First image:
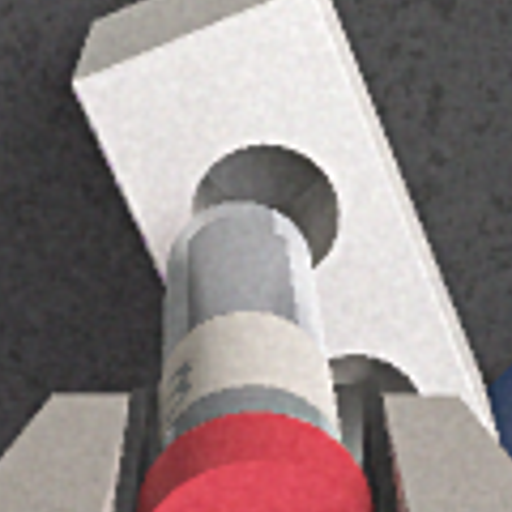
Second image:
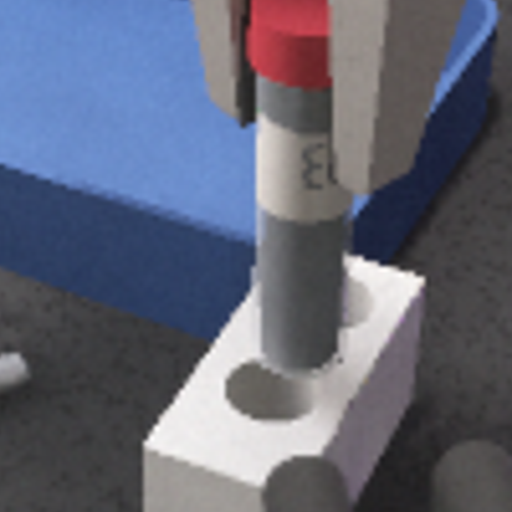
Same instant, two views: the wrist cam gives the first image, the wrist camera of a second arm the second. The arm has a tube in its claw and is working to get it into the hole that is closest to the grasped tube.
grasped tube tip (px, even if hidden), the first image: [239, 268]
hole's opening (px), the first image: [265, 216]
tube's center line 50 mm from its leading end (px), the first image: [252, 480]
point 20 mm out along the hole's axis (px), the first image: [266, 280]
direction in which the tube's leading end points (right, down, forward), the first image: [-0.03, -0.42, 0.91]
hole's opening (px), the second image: [272, 389]
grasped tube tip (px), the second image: [298, 352]
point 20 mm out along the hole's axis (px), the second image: [277, 297]
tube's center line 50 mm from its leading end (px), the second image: [309, 95]
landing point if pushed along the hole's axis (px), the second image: [296, 390]
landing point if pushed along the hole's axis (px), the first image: [239, 242]
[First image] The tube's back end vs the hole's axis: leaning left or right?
right
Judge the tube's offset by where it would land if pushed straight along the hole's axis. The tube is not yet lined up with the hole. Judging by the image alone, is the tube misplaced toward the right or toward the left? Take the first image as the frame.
Toward the left
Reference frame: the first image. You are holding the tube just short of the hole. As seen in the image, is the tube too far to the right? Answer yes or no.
No
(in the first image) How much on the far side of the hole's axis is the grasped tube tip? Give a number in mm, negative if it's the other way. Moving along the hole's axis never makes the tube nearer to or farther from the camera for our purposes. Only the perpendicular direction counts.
2.9
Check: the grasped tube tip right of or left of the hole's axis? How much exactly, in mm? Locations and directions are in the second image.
right, 4.0 mm
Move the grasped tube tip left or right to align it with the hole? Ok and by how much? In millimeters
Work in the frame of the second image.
left, 4.0 mm
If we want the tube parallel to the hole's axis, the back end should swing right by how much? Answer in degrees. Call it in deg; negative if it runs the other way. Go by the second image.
1.2
